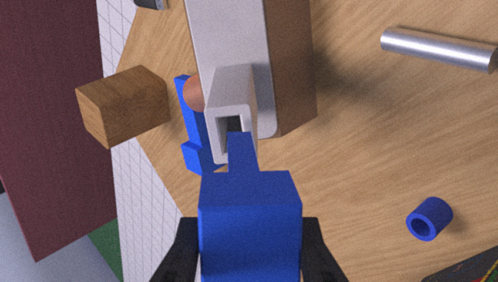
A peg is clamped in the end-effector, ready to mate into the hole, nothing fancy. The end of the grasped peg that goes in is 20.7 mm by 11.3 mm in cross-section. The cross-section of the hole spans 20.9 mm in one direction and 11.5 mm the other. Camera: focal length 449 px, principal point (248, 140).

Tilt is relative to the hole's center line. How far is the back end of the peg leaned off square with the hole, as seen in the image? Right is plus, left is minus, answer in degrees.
3°
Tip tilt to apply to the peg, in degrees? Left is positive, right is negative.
-3°
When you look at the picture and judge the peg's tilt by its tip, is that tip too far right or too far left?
The tip is too far left.
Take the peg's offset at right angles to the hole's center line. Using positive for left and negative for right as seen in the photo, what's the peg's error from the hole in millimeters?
-4 mm
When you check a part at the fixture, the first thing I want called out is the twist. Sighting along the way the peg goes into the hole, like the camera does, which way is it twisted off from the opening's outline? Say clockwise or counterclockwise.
clockwise
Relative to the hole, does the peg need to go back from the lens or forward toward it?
Forward toward the lens, 2 mm.
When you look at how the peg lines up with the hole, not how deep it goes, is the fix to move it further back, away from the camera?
No
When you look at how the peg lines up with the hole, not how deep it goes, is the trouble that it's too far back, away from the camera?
Yes
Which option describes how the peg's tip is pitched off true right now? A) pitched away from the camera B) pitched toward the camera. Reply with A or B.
A
